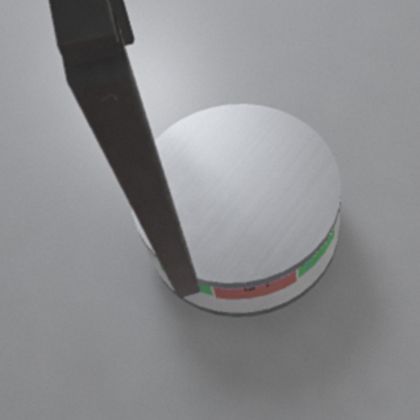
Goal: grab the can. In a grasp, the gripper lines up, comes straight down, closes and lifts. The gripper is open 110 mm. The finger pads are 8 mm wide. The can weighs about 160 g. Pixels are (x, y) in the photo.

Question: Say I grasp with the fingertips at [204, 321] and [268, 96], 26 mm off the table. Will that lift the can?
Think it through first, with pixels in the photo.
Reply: Way in: clear.
The fingers overlap it by 9 mm from their tips.
Width at the pads: 84 mm
Once gripped, the pads press on it head-on.
Weight: about 160 g
Center of mass: [240, 208], 0 mm horizontally from the middle of where it's gripped
The pads can hold that.
Answer: Yes
